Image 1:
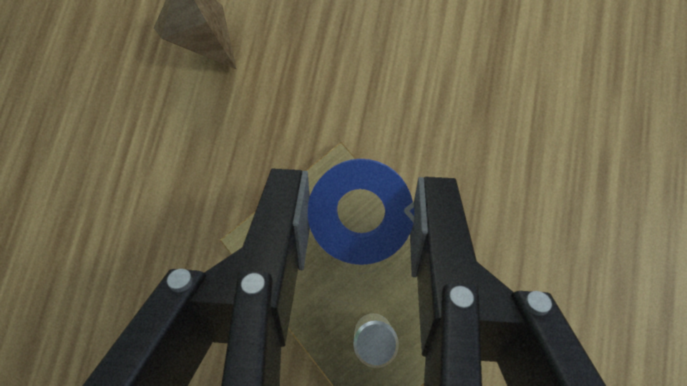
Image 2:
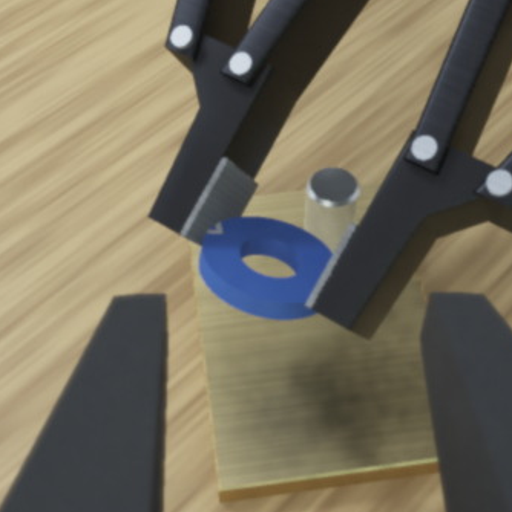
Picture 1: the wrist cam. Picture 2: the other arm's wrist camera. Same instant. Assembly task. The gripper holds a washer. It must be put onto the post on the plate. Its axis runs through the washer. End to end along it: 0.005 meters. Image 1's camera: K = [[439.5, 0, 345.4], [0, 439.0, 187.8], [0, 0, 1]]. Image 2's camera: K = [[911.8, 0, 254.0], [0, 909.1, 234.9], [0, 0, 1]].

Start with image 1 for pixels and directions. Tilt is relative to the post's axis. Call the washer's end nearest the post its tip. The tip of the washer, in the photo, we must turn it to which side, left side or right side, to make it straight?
left
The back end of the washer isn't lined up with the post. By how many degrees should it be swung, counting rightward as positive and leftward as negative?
+3°
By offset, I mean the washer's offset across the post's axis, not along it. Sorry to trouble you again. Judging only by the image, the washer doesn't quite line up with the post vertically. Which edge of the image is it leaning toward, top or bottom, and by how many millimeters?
Top, 37 mm
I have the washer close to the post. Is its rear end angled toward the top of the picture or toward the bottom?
Bottom
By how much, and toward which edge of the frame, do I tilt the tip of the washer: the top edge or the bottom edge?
21° toward the bottom edge
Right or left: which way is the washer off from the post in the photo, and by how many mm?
Left, 4 mm
